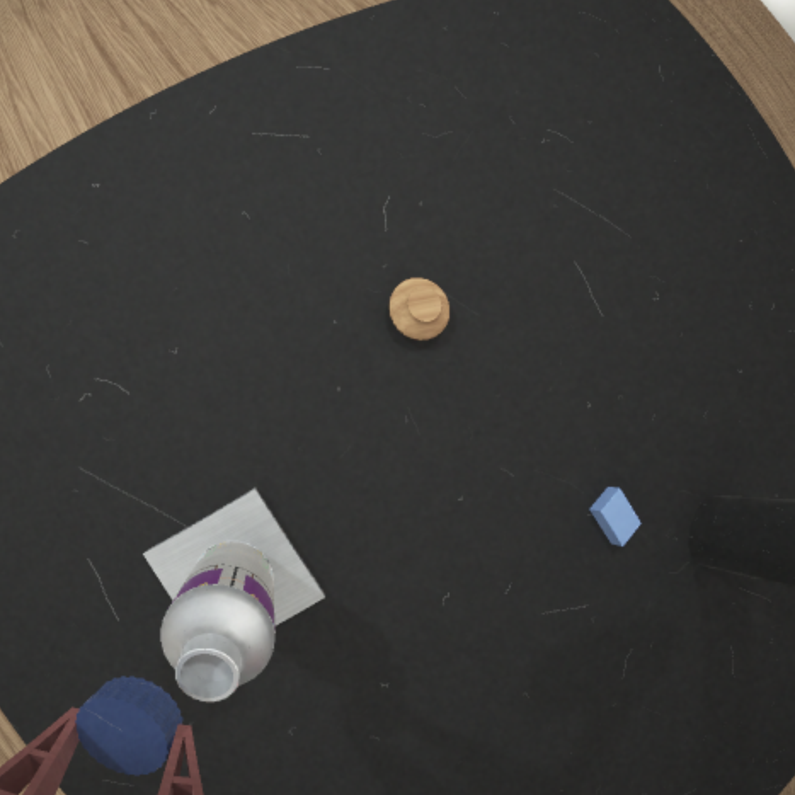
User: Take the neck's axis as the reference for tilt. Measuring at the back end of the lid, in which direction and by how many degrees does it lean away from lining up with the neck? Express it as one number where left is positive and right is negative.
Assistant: +7°
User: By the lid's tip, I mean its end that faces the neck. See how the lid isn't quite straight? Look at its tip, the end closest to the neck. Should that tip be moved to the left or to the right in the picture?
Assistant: Left
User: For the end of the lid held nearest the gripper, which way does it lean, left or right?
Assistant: left
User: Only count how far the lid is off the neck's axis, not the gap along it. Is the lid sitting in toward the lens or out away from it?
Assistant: out
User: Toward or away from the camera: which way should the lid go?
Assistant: Toward the camera
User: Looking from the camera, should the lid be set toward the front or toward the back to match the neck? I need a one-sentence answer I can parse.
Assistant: It should be set toward the front.
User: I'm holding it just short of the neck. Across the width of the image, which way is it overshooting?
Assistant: To the left.
